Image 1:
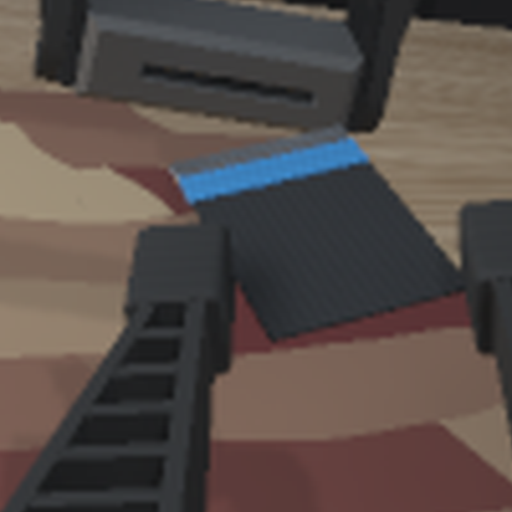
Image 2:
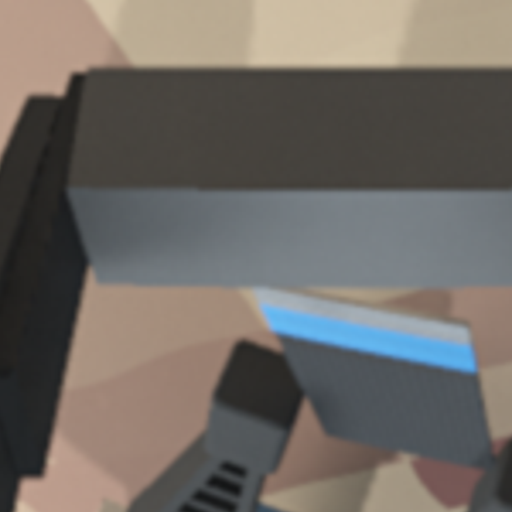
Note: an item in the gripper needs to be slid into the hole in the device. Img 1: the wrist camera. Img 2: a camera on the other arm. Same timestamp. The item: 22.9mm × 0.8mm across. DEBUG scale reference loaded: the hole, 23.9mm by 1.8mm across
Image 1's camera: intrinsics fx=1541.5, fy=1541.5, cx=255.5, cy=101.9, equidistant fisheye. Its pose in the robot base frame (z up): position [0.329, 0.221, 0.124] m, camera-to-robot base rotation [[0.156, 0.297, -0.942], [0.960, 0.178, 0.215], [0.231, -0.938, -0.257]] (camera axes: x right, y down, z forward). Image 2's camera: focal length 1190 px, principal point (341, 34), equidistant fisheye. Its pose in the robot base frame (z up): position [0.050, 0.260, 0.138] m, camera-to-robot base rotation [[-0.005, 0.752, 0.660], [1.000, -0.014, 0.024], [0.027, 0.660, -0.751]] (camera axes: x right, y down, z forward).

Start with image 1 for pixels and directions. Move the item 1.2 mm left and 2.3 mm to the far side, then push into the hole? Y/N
No. That move goes the wrong way. Swing the item's back end 10° left and 4° to the near side, pivoting on its tip. Twist it 18° clockwise, as seen from its back end. Shift the item 1.2 mm left and 2.3 mm to the near side. Then push it straight in.

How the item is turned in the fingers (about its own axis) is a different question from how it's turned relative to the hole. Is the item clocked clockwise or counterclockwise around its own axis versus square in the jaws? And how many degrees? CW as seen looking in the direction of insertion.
clockwise, 1°
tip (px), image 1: (256, 146)
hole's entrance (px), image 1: (229, 85)
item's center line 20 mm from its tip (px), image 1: (309, 223)
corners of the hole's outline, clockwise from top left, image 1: (143, 65), (315, 93), (312, 105), (141, 77)
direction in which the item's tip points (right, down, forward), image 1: [-0.31, -0.42, 0.86]
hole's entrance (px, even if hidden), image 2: (335, 234)
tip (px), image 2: (356, 303)
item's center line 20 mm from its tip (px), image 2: (386, 387)
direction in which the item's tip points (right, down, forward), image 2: [-0.18, -0.67, -0.72]
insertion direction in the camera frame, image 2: [0.01, -0.67, -0.74]
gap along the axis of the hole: 15.3 mm
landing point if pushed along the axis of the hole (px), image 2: (360, 219)
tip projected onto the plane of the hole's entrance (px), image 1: (242, 98)

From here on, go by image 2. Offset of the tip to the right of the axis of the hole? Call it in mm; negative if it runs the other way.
2.1

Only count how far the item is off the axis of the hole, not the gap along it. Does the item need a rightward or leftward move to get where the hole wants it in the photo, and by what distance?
Leftward, 2.1 mm
